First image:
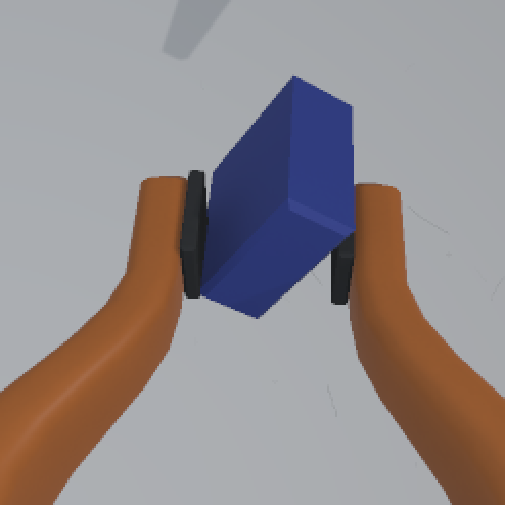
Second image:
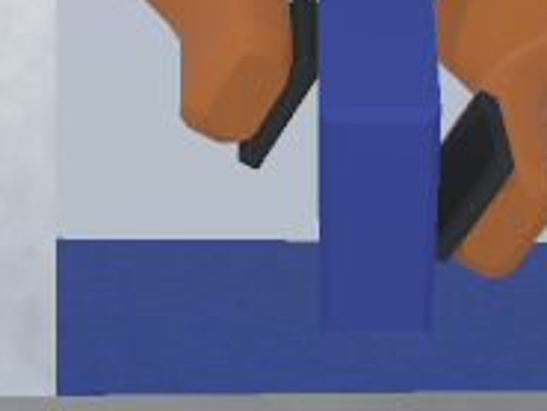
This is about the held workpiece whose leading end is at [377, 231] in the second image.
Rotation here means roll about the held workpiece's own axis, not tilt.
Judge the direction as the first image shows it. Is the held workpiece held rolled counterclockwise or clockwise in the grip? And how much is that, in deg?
clockwise, 31 deg
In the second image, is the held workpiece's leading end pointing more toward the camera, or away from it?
toward
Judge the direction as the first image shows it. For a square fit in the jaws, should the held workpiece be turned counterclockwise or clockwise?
counterclockwise
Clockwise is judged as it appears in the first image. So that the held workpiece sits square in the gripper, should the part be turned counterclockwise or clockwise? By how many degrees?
counterclockwise, 31 deg
